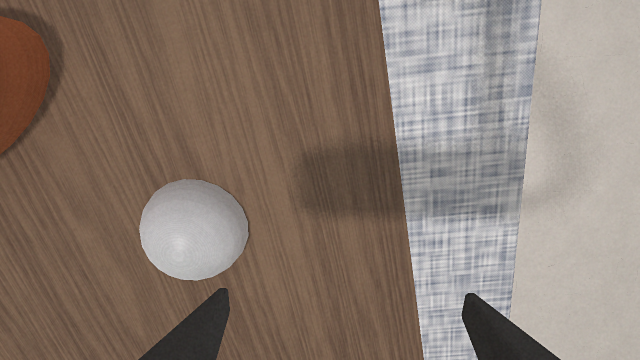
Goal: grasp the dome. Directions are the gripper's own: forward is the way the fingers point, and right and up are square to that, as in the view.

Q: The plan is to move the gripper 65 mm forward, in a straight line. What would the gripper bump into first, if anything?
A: Nothing

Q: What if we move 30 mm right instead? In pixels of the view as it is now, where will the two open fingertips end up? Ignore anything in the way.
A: (303, 301) and (538, 306)

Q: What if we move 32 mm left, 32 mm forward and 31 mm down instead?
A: (186, 304) and (369, 308)

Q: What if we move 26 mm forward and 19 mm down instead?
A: (245, 295) and (438, 299)

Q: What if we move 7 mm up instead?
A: (227, 286) and (466, 291)

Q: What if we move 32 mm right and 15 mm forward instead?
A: (309, 278) and (525, 282)

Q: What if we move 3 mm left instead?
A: (220, 299) and (454, 304)

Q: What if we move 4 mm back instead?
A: (226, 307) and (467, 312)
